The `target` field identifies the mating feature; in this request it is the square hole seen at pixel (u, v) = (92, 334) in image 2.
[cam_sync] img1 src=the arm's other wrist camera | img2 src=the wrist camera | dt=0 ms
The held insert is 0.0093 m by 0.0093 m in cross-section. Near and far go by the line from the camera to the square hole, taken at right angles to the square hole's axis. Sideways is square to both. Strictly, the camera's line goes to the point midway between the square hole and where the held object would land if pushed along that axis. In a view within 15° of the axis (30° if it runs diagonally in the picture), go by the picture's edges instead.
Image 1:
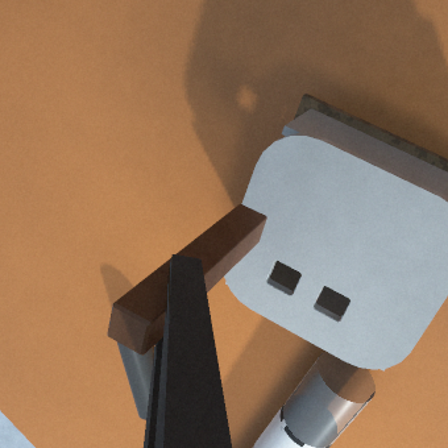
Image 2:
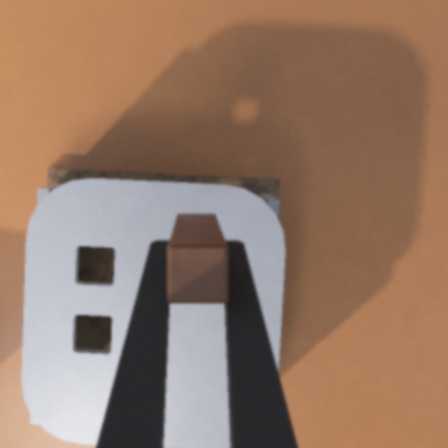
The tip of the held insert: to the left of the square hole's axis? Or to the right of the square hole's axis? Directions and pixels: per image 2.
right
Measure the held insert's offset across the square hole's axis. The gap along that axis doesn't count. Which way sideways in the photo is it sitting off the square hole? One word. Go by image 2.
right
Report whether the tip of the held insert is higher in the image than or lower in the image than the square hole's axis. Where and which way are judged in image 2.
higher
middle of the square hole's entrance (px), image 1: (331, 304)
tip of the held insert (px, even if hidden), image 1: (250, 222)
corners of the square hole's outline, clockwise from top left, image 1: (323, 285), (351, 299), (339, 322), (312, 307)
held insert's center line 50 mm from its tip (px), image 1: (158, 303)
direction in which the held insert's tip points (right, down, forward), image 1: [0.40, -0.39, 0.83]
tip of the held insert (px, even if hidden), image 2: (196, 232)
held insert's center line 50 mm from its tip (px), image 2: (197, 263)
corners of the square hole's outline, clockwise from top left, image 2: (74, 314), (112, 316), (111, 353), (73, 351)
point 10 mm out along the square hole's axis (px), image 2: (87, 343)
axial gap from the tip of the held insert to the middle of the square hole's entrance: 22 mm
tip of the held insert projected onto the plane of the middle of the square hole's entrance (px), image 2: (196, 223)
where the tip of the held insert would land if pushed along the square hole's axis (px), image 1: (276, 197)
